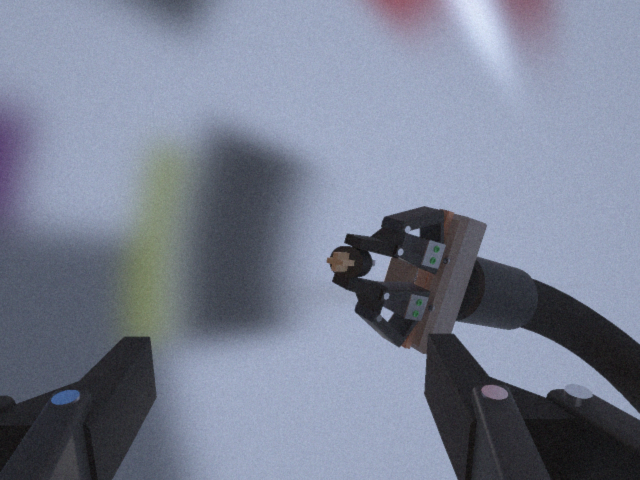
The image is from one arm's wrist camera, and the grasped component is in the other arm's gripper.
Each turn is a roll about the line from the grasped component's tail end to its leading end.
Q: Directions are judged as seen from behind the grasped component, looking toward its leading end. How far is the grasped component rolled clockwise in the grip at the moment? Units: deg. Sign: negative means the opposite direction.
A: +9
